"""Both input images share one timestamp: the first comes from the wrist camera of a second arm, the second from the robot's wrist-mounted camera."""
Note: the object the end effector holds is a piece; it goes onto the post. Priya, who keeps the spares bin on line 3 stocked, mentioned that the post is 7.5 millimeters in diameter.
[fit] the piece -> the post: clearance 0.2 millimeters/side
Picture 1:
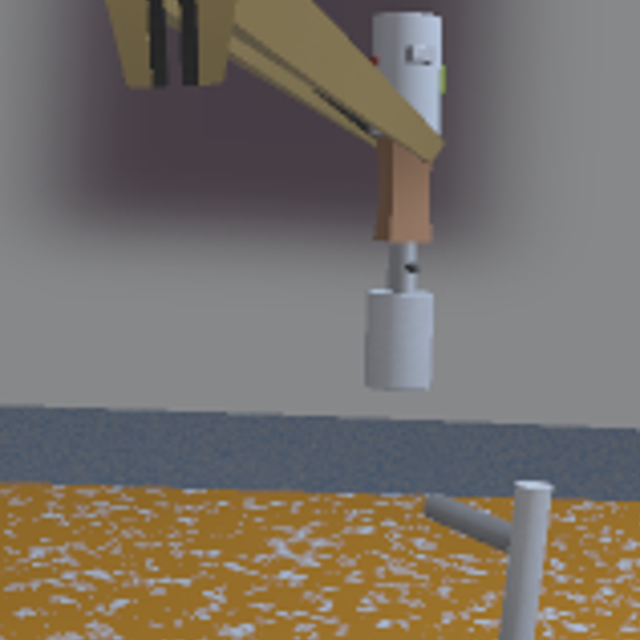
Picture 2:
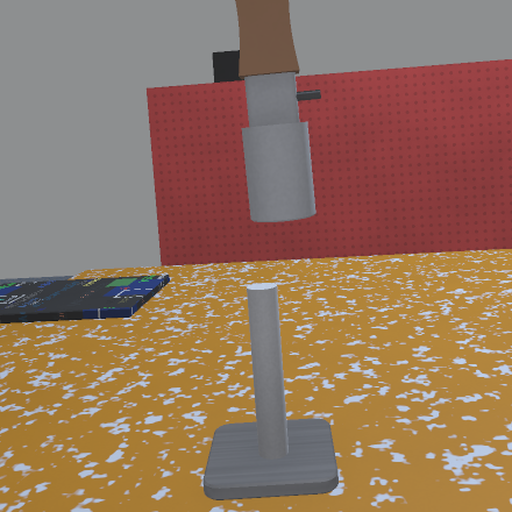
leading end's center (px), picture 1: (396, 386)
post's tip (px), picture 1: (534, 485)
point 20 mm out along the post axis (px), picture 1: (543, 387)
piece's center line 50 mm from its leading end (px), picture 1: (405, 116)
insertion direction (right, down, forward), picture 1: [-0.04, 0.97, 0.22]
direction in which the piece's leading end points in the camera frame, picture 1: [-0.02, 0.98, 0.20]
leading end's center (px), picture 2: (283, 217)
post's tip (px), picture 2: (261, 286)
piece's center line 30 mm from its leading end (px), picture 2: (268, 58)
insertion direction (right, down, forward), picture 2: [0.07, 0.99, 0.08]
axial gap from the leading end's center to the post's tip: 20.3 mm
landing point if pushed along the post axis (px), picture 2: (290, 321)
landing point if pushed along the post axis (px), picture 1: (388, 492)
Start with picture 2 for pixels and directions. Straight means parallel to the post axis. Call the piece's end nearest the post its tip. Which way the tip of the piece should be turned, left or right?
It should be turned to the left.
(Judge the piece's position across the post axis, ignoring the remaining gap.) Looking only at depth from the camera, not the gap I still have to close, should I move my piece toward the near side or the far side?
Toward the far side.
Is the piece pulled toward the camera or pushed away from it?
pulled
